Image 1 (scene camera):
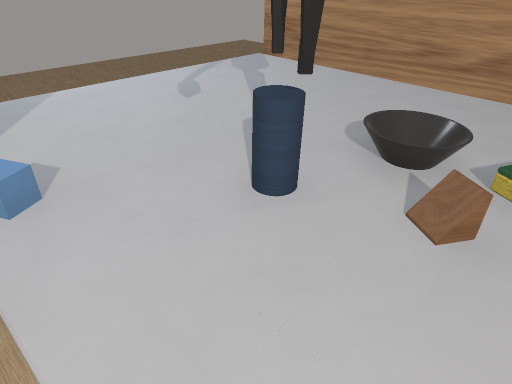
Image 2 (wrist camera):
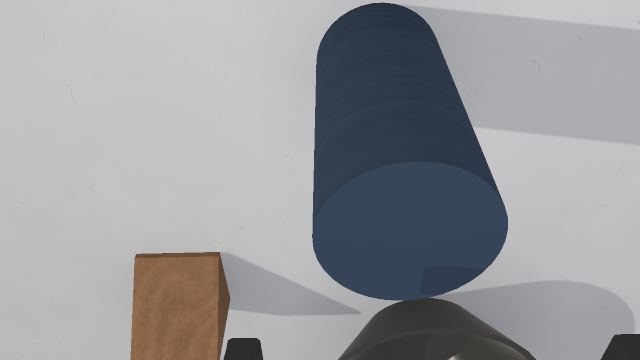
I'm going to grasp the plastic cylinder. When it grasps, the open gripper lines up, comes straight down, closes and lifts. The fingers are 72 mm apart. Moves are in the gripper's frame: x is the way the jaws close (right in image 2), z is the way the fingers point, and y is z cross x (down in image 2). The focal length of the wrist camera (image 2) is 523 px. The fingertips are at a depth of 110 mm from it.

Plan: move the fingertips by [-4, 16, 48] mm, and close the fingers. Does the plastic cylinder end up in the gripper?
No.

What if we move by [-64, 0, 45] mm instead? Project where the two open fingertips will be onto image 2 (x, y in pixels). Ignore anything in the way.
[49, 213] and [305, 209]
